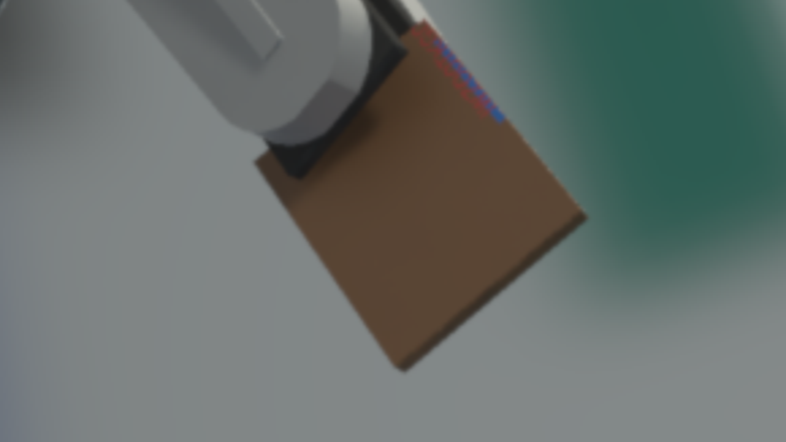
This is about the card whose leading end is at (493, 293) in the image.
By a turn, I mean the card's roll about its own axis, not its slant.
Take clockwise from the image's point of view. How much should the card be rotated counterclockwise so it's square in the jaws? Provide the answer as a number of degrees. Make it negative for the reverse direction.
14

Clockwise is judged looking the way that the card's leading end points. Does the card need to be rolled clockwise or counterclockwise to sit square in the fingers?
Clockwise
